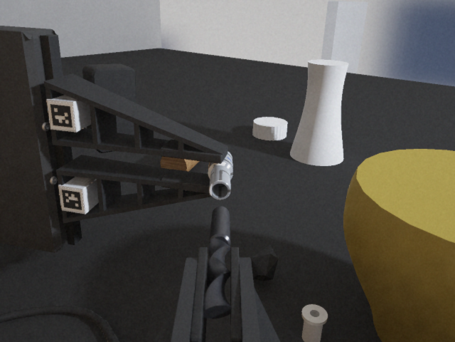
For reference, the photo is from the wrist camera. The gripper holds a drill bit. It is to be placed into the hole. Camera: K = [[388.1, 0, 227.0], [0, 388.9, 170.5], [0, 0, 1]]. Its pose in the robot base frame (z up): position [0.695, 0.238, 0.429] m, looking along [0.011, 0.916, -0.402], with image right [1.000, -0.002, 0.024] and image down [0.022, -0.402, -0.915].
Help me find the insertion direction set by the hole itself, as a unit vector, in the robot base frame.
[0.00, 1.00, -0.01]

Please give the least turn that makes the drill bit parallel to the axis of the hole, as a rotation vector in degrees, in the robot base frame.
[12, 0, 0]

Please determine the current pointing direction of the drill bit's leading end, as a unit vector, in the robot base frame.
[0.00, 0.98, -0.21]

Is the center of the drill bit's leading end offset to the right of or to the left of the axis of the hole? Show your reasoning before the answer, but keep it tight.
Leading end at (220,214), hole at (219,190)
Gap along the axis ≈ 27.2 mm
Pushed straight in, it lands at (221,187)
Its miss has a component of 1.6 px to the right
Scale that way ≈ 1.98 px/mm
Offset = 1.6 / 1.98 = 0.8 mm
Answer: Right

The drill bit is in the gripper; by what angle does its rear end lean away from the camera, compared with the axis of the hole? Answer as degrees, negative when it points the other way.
-12

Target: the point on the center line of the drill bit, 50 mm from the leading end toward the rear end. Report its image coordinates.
(219,263)

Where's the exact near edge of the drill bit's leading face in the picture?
(221,207)

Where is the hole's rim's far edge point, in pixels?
(219,198)

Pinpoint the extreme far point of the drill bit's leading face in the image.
(220,220)

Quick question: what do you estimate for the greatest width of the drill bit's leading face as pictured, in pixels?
14 px

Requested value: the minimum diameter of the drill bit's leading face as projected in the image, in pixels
13 px

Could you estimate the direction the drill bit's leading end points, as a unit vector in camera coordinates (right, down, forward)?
[-0.01, -0.20, 0.98]

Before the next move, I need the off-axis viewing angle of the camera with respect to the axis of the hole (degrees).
26 degrees
